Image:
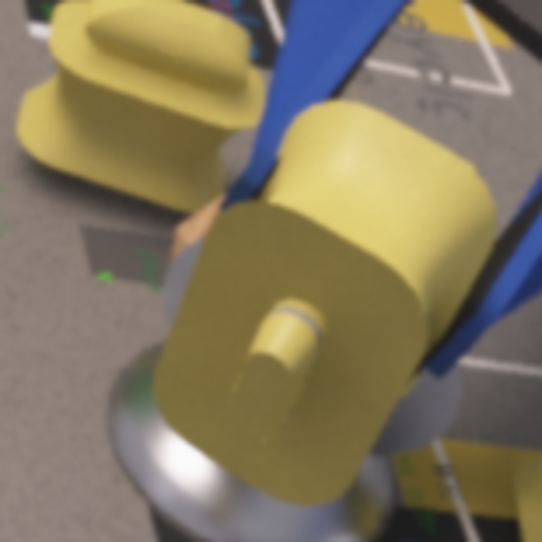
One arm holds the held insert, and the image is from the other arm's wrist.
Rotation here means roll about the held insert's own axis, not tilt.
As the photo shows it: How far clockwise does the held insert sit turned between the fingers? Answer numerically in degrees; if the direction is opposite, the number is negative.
-11
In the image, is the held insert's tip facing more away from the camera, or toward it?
Toward
